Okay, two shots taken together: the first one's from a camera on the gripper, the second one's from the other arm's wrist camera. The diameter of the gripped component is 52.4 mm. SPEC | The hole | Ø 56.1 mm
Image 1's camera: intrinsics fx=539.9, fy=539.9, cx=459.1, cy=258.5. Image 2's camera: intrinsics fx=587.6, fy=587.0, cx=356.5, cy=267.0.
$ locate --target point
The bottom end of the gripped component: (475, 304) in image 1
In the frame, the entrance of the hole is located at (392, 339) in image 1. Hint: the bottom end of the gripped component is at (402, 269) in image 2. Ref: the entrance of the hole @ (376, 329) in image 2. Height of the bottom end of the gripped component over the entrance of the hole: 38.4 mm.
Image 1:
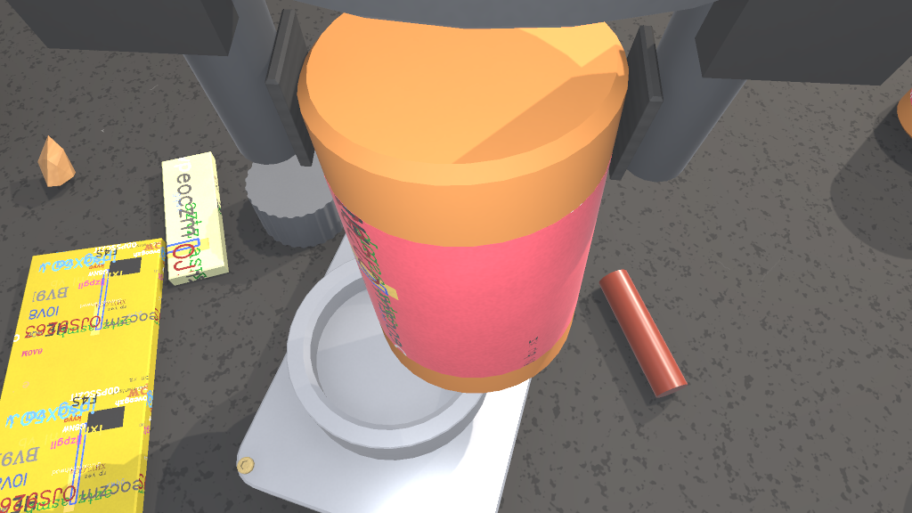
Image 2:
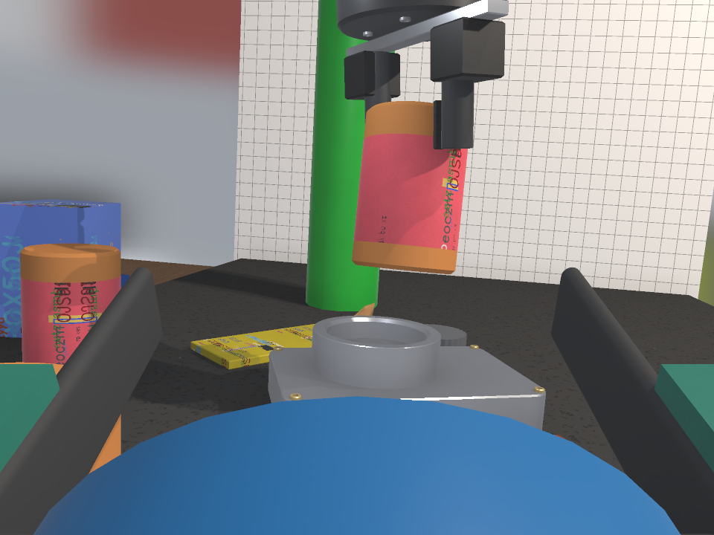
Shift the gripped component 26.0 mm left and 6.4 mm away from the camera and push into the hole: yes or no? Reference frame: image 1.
No. Tilt the gripped component's top 4 deg right and 6 deg toward the camera, pivoting on its lower end. Then make that move, and slide it straight in.
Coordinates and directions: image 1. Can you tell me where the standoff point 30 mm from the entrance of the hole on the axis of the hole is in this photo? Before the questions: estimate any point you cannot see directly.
(383, 302)
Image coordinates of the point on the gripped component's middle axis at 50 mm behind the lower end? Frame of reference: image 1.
(467, 179)
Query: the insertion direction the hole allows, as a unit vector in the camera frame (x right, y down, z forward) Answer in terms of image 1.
[-0.03, 0.49, 0.87]
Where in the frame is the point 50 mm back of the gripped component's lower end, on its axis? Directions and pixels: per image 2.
(412, 170)
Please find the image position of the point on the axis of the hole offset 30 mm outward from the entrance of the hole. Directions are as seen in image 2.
(380, 276)
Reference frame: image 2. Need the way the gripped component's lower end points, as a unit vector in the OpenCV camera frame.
[-0.10, 0.99, 0.02]
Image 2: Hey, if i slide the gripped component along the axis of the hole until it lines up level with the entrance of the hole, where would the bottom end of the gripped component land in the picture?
(397, 342)
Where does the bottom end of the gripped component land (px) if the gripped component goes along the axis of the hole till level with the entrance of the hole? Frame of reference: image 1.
(470, 352)
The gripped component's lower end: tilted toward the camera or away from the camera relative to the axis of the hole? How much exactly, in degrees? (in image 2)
toward, 7 deg
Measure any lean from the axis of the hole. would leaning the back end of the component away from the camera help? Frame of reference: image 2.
no
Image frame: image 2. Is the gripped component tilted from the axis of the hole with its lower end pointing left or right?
left
